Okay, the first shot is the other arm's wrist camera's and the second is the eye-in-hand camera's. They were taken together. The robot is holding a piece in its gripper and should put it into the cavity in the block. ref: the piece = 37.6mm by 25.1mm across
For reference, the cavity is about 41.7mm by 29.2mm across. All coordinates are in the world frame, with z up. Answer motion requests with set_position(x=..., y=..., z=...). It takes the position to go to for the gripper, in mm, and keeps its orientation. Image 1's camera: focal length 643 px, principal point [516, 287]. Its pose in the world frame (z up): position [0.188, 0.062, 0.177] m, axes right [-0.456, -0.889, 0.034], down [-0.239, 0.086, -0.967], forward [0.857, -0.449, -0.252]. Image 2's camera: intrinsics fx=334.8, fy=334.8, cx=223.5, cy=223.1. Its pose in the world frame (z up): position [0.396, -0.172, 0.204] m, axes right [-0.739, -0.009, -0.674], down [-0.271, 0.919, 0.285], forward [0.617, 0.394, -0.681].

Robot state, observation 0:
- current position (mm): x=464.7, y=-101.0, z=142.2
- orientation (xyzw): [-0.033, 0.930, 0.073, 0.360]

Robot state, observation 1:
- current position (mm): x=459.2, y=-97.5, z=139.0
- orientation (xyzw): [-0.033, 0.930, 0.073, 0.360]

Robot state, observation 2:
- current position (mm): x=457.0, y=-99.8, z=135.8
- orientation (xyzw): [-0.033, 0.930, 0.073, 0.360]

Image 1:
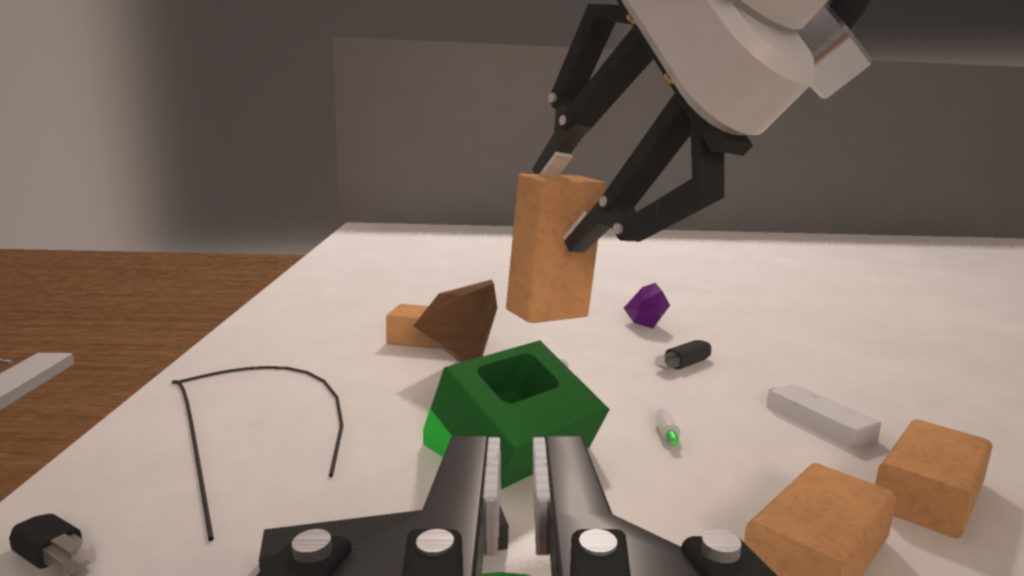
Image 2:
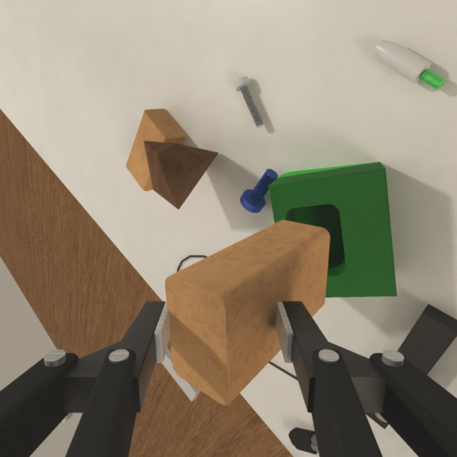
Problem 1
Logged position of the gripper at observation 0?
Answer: x=464.7, y=-101.0, z=142.2
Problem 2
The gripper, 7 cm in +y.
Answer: set_position(x=457.0, y=-29.8, z=135.8)
